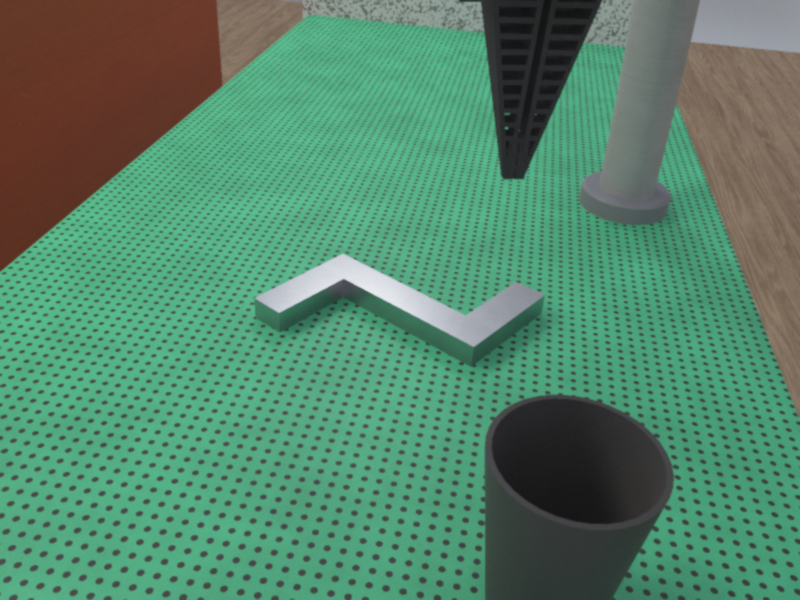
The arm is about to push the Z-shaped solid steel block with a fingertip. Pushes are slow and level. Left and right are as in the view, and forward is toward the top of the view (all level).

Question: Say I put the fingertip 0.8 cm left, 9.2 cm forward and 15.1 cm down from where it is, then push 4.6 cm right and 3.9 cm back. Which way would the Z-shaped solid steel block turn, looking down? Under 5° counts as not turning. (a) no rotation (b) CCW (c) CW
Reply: c
